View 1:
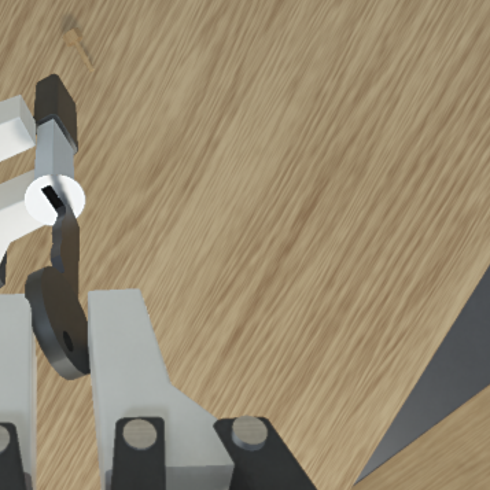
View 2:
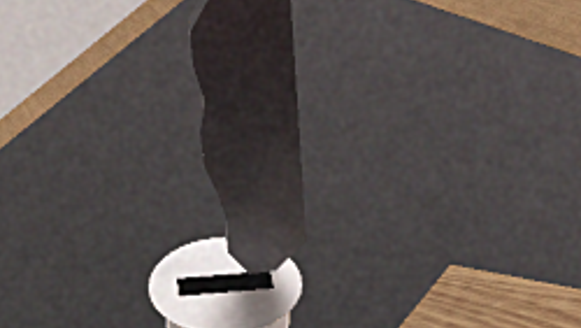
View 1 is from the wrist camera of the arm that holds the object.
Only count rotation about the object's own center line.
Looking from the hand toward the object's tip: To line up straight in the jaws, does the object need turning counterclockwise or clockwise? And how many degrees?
26° clockwise
